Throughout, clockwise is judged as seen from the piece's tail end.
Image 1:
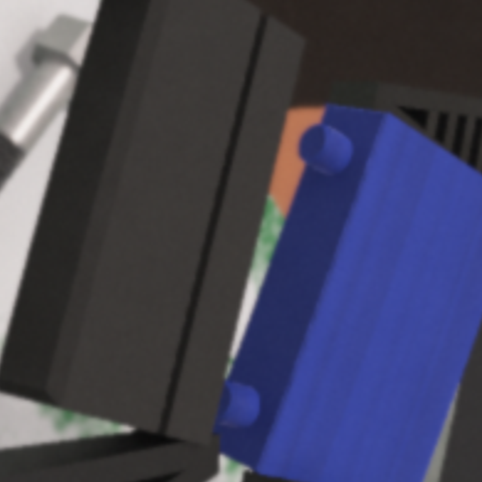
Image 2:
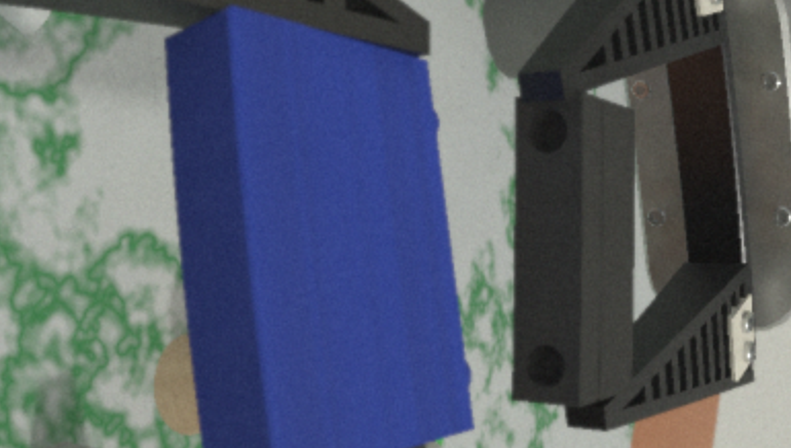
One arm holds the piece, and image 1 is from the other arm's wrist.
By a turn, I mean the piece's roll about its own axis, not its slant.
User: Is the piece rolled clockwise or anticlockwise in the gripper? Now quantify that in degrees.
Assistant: 9.5° anticlockwise

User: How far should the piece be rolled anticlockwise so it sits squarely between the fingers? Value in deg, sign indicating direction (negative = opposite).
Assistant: -9.5
